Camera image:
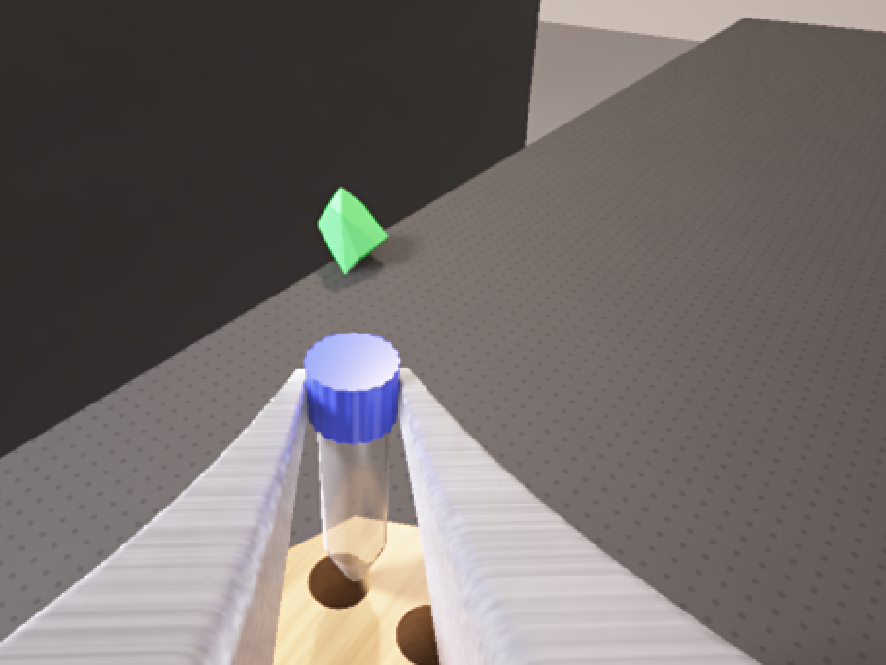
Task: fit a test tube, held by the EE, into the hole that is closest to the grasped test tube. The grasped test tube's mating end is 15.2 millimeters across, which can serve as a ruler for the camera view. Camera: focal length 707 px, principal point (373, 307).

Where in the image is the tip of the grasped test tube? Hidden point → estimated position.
(355, 574)
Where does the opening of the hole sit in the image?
(339, 580)
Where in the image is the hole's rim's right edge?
(372, 577)
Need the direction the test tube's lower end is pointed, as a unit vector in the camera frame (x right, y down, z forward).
[-0.01, 0.84, 0.54]
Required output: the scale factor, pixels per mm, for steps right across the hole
4.0
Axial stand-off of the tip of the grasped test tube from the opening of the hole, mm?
2 mm
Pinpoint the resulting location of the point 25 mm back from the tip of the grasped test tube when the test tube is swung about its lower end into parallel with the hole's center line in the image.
(352, 506)
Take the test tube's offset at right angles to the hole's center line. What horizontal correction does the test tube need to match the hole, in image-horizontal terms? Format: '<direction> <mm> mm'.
left 4 mm
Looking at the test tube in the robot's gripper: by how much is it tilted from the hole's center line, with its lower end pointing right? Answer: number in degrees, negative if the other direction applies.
-1
